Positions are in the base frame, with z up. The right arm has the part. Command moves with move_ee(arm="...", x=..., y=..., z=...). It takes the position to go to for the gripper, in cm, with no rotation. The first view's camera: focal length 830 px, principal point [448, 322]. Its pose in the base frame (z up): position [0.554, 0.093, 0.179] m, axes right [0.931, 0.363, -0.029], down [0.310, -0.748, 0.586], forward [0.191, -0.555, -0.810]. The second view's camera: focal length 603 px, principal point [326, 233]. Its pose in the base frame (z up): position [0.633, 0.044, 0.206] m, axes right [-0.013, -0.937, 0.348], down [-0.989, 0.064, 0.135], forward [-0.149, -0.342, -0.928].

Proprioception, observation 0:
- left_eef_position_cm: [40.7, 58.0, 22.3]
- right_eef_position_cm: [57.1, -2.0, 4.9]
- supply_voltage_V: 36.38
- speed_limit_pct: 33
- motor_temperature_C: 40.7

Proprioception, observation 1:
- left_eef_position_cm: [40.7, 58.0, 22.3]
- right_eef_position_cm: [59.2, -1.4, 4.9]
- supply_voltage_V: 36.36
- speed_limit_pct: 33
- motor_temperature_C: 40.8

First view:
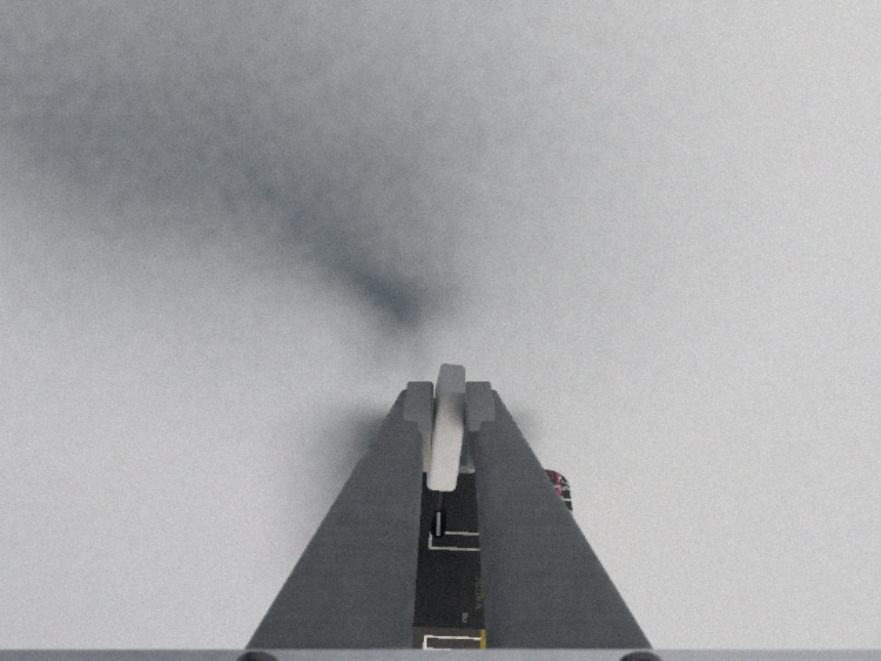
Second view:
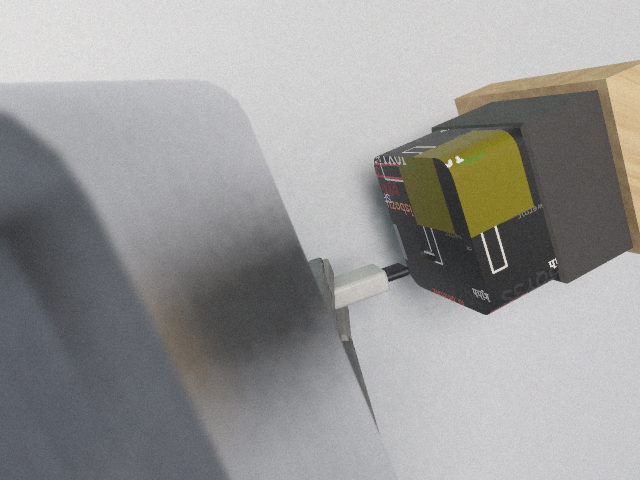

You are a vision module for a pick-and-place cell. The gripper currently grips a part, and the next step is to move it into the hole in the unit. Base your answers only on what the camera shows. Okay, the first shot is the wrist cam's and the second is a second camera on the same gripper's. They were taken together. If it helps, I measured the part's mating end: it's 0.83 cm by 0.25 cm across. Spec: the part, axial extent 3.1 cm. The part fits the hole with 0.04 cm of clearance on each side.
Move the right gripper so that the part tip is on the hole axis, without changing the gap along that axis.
move_ee(arm="right", x=59.2, y=-1.4, z=4.8)
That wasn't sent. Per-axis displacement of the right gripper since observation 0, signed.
[2.1, 0.6, 0.0]
